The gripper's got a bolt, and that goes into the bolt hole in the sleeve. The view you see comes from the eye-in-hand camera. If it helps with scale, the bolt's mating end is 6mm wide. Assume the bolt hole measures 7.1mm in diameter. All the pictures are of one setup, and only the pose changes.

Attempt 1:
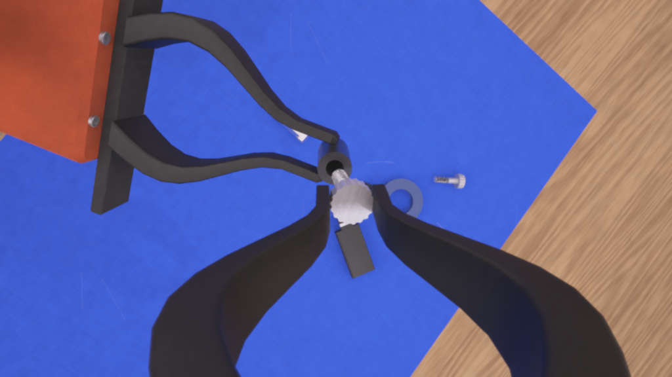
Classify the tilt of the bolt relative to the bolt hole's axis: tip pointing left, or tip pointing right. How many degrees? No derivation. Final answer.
Left, 7°

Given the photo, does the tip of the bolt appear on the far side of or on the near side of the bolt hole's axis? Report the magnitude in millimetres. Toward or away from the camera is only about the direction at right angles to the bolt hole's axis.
Far side, 1.9 mm

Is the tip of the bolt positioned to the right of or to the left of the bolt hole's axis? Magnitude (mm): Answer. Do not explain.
Right, 1.4 mm

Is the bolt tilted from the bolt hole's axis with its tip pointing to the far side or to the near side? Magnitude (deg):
0°

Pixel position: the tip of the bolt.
[339, 176]

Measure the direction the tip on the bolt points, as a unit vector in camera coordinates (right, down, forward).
[-0.15, -0.35, 0.93]

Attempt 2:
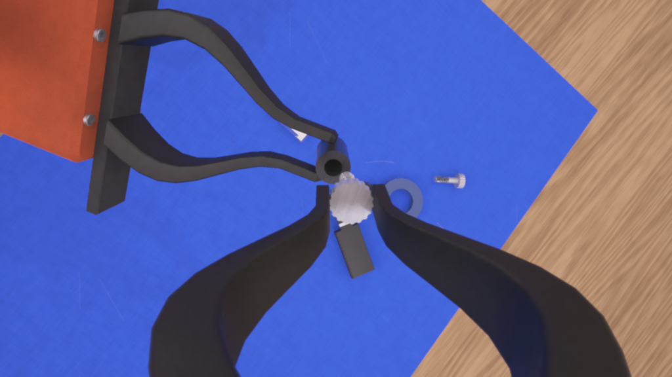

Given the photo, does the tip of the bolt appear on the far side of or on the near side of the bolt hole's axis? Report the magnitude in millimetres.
Far side, 4.4 mm

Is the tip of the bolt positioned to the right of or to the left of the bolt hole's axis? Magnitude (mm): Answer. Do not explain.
Right, 4.6 mm

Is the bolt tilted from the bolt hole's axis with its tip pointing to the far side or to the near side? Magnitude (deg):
Far side, 3°

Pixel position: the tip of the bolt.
[346, 178]

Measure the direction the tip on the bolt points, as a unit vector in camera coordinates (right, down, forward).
[-0.03, -0.31, 0.95]

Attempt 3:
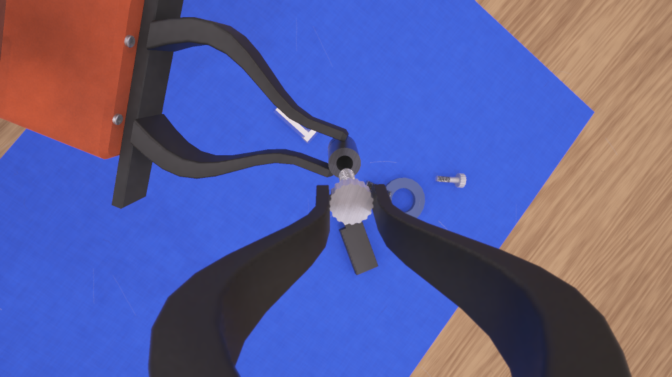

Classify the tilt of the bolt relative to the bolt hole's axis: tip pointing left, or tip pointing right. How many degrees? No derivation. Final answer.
0°

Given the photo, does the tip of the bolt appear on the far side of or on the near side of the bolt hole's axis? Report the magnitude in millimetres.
Far side, 0.3 mm

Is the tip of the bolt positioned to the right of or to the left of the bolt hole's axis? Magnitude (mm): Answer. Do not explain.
Left, 0.1 mm

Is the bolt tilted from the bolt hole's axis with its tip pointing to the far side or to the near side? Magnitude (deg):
0°

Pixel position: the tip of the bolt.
[346, 175]

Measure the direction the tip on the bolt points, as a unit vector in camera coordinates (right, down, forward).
[-0.03, -0.36, 0.93]

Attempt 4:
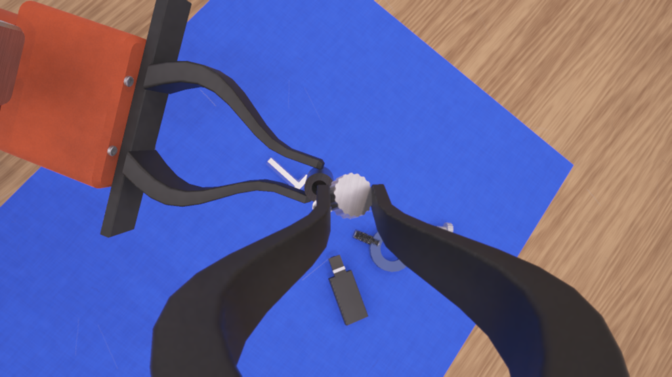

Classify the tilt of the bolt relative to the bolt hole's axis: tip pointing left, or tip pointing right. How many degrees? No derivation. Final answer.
Left, 24°

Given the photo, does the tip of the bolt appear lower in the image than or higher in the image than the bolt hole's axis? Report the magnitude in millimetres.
Lower, 2.0 mm

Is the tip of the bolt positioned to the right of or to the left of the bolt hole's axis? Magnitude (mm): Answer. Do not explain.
Right, 0.2 mm

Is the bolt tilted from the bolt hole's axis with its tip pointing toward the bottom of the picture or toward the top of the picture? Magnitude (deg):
Down, 20°

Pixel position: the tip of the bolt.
[319, 207]

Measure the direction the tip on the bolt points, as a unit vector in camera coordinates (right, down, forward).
[-0.44, 0.18, 0.88]

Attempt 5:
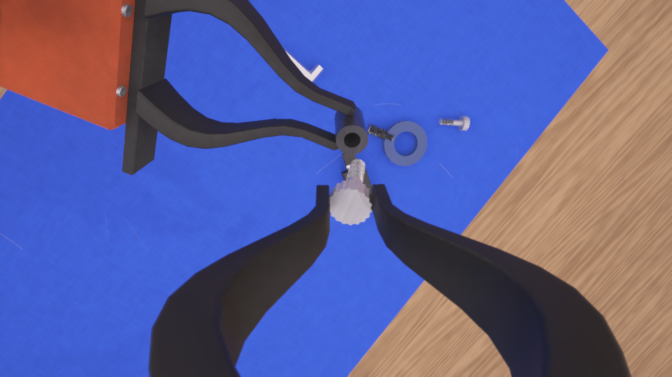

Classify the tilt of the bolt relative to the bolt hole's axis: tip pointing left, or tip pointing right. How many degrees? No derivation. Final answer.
Right, 9°

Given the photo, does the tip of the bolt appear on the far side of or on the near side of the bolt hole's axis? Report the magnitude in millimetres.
Far side, 1.1 mm

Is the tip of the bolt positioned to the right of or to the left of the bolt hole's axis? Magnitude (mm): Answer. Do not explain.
Right, 0.7 mm

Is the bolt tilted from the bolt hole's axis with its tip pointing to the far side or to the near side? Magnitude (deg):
Far side, 2°

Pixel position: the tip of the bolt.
[357, 165]

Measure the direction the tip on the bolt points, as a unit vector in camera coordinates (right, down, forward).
[0.14, -0.53, 0.84]

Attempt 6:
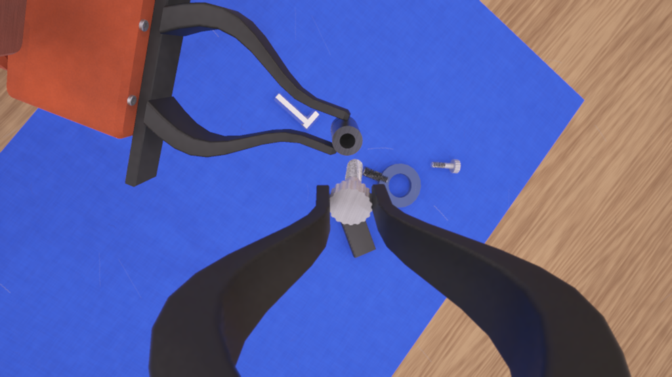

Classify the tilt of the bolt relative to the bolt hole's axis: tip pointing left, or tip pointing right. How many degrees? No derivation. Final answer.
Right, 10°

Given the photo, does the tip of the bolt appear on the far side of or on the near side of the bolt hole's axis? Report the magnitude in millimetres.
Far side, 2.0 mm

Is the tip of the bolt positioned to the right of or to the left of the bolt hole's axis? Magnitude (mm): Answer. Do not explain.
Right, 0.4 mm

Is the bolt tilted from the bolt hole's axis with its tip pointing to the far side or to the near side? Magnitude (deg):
Near side, 8°

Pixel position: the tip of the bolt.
[355, 165]

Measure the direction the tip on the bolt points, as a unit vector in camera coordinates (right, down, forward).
[0.10, -0.52, 0.85]

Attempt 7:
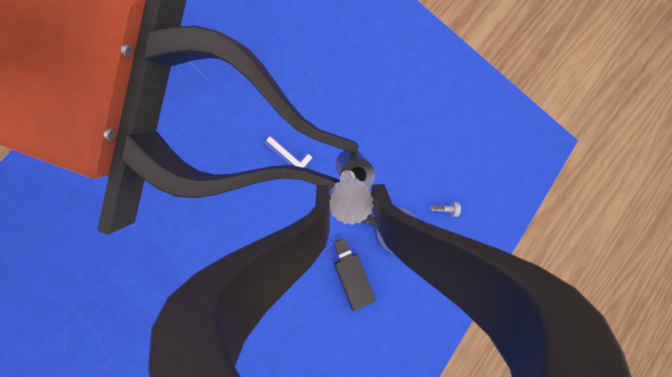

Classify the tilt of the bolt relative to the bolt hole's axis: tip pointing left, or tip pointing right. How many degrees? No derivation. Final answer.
Right, 4°

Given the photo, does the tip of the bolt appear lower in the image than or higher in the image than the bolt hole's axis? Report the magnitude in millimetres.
Lower, 0.2 mm

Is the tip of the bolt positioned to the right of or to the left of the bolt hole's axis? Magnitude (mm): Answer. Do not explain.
Left, 4.2 mm

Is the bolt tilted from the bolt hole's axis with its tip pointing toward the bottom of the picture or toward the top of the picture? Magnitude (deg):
Up, 5°

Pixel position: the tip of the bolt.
[347, 177]

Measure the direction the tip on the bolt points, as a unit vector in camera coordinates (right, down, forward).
[-0.01, -0.33, 0.94]

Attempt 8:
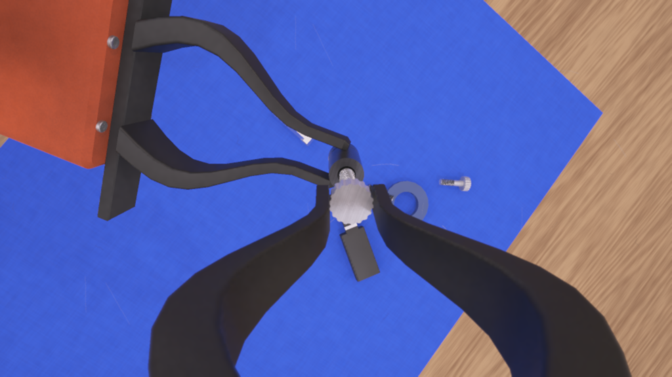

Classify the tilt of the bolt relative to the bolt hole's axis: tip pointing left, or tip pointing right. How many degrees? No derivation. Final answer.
0°

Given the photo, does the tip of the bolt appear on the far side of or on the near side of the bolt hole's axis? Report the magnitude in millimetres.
0.0 mm

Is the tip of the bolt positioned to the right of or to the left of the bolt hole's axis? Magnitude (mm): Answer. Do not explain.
0.0 mm

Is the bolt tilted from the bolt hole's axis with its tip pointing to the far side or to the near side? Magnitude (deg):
0°

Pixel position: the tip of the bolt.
[346, 175]

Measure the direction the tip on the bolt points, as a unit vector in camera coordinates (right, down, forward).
[-0.03, -0.36, 0.93]
